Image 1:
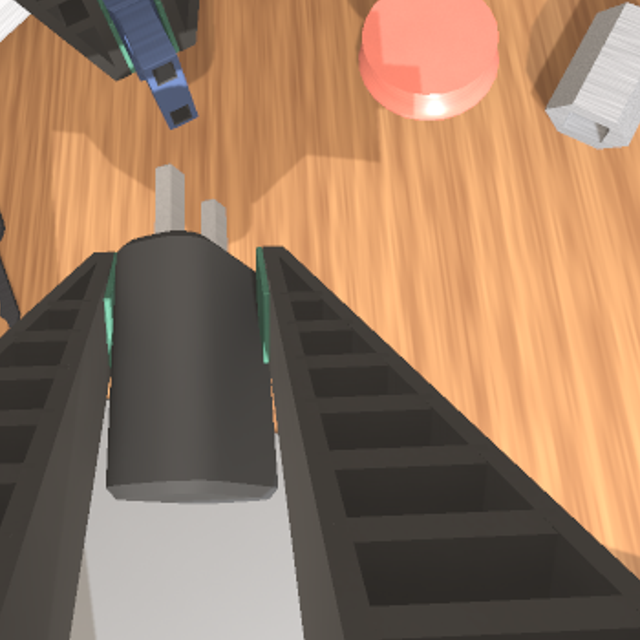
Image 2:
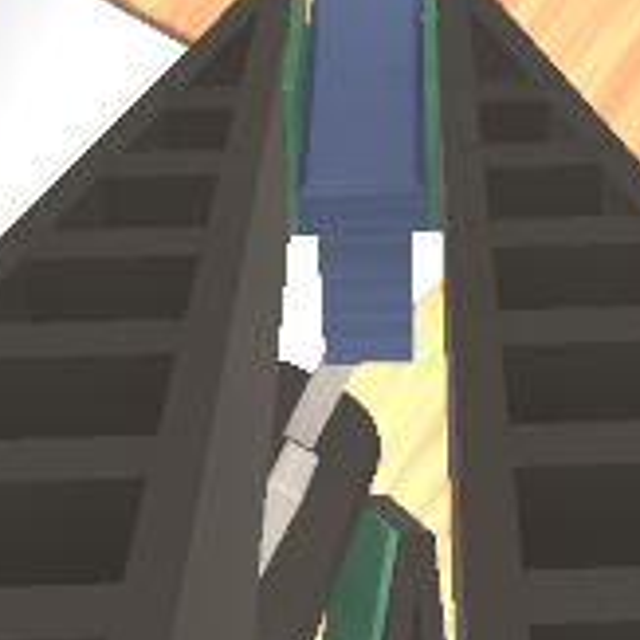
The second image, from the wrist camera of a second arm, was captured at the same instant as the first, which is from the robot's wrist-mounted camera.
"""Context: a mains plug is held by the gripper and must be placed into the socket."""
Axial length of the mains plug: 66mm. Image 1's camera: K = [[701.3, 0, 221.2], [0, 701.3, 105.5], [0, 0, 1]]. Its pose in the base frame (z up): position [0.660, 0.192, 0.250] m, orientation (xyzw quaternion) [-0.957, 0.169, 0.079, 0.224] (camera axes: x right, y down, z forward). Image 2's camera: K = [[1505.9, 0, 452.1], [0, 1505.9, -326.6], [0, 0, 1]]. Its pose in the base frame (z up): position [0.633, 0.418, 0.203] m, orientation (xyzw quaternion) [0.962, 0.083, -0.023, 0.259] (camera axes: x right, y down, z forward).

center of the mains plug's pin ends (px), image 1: [192, 187]
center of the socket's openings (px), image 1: [173, 95]
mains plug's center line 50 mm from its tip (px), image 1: [196, 409]
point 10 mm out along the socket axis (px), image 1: [188, 125]
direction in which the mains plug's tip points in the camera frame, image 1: [-0.04, -0.85, 0.53]
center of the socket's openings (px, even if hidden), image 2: [371, 233]
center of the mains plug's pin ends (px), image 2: [327, 393]
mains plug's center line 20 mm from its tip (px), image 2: [270, 501]
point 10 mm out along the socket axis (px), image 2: [374, 296]
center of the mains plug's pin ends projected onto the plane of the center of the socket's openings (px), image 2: [317, 237]
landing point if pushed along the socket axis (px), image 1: [152, 104]

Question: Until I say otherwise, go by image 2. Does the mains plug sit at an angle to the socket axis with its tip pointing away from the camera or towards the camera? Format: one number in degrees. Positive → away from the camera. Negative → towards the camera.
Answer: 2

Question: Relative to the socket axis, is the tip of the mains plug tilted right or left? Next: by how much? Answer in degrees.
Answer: right, 23 deg

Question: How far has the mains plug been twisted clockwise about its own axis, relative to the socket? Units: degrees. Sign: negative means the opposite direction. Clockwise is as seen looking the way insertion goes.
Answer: -18

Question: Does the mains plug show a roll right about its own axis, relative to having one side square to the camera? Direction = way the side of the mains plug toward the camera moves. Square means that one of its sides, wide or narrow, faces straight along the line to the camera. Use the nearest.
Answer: yes

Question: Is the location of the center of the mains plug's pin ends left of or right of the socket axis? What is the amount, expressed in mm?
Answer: left, 5.9 mm

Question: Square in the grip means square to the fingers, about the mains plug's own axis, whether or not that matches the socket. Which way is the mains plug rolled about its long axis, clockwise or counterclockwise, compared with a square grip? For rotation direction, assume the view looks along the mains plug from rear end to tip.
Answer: counterclockwise

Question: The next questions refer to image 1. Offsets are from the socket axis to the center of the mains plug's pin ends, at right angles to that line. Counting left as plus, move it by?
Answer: -5.9 mm

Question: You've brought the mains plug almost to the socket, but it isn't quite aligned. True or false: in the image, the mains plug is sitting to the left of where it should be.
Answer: True
